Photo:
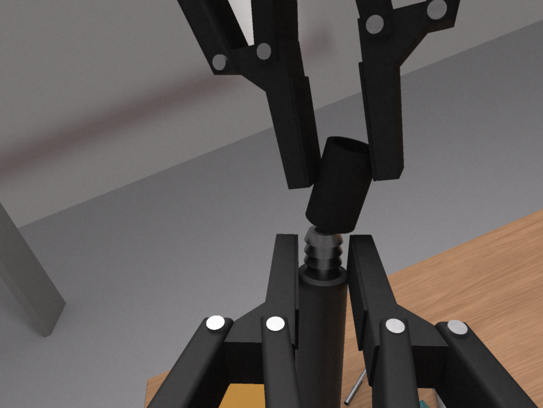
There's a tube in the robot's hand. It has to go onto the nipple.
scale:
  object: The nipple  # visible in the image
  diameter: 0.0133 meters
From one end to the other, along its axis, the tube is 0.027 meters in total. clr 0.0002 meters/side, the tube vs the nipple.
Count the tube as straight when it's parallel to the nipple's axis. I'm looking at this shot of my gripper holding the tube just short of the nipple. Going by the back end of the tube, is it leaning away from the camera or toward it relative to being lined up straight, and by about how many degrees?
Toward the camera, 5°
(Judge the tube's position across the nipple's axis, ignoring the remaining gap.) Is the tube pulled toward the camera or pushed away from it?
pushed
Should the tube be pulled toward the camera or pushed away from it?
pulled
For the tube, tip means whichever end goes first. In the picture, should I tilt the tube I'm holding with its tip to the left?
No
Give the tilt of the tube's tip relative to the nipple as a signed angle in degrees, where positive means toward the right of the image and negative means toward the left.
-14°
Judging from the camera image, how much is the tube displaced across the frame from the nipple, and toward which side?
1.8 mm toward the right
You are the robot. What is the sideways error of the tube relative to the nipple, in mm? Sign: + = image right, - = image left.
+1.8 mm
